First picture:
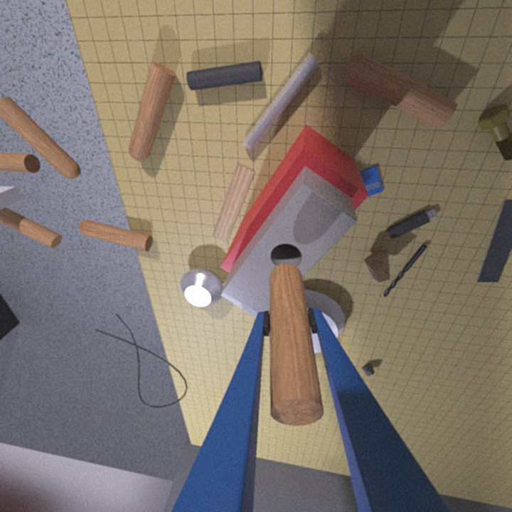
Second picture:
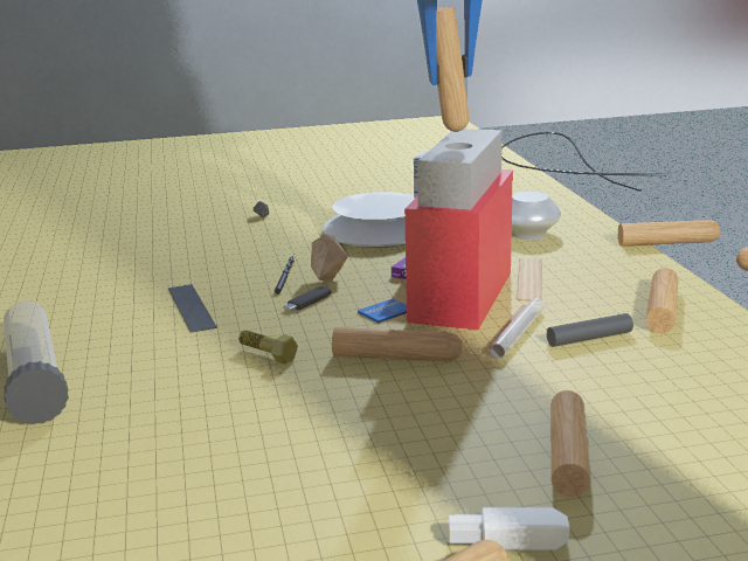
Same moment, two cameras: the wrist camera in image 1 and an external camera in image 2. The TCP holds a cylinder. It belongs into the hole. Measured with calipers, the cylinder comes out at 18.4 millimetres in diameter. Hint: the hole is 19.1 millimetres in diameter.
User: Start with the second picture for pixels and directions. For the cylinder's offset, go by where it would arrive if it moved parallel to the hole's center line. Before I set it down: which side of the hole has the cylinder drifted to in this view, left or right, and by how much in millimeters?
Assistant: Left, 1.0 millimeters

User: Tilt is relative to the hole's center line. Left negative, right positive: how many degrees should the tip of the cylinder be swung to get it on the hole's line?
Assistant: -8°

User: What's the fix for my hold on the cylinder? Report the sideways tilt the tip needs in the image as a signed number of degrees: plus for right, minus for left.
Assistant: -8°

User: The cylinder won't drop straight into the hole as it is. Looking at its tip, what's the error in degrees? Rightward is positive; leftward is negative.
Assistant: +8°

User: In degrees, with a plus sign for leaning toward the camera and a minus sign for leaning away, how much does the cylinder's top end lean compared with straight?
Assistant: +2°

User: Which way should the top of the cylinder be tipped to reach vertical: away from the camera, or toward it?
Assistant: away

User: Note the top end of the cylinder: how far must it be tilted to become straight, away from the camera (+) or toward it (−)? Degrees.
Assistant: 2°

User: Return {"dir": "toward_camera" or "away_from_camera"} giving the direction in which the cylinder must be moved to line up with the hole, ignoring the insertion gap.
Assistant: {"dir": "toward_camera"}

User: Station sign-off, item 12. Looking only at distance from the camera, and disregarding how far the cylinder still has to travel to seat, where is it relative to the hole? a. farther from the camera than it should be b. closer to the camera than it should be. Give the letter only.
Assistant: a
